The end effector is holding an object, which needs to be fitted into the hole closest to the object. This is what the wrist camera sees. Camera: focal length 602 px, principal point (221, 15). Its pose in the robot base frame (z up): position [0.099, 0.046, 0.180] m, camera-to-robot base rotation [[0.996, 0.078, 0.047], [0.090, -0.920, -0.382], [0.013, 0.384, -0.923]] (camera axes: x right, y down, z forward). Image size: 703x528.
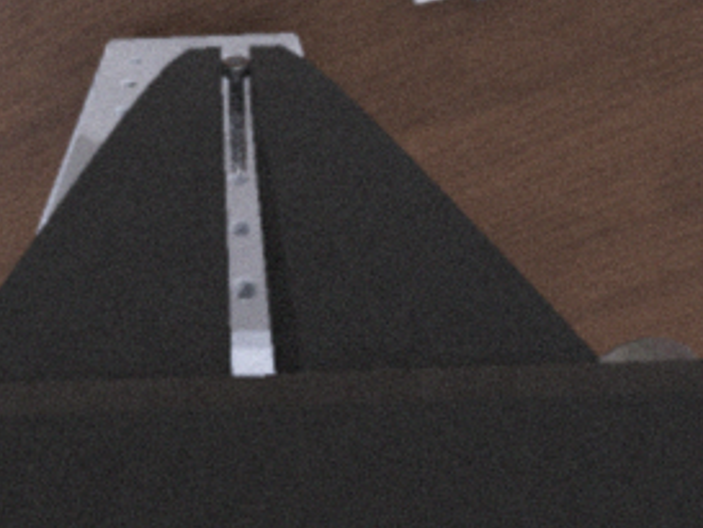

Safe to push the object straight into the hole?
Yes. It's lined up and straight, so guide it straight in.
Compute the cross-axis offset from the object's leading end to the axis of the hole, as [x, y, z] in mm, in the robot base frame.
[0.1, 0.0, -0.2]
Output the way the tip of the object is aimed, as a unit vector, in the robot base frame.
[0.13, -0.99, 0.00]
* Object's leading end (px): (239, 171)
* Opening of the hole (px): (241, 226)
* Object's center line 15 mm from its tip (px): (236, 97)
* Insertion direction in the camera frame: [0.03, 0.92, 0.38]
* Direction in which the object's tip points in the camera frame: [0.04, 0.92, 0.39]
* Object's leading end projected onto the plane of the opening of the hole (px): (240, 227)
